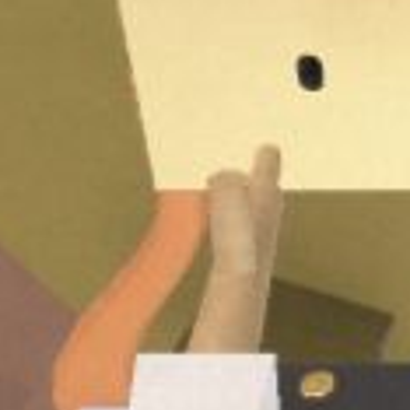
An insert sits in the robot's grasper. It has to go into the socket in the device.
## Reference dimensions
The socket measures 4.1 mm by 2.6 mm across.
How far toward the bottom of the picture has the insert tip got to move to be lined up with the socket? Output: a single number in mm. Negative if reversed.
-1.8
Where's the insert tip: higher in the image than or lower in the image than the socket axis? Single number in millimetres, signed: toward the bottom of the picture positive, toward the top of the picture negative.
1.8
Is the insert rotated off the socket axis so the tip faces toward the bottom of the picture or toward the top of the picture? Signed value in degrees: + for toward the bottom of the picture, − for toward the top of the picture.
-8
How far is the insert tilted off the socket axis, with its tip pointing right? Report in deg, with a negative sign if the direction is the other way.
-7
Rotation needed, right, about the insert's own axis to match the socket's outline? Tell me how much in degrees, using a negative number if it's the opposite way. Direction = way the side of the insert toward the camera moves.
-6
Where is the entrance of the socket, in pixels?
[310, 72]
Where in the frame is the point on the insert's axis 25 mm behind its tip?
[223, 350]
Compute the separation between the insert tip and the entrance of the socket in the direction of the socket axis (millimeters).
14.8 mm
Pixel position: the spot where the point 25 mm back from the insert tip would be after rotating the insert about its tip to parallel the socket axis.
[172, 316]
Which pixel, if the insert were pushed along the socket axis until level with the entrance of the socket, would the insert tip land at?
[312, 88]
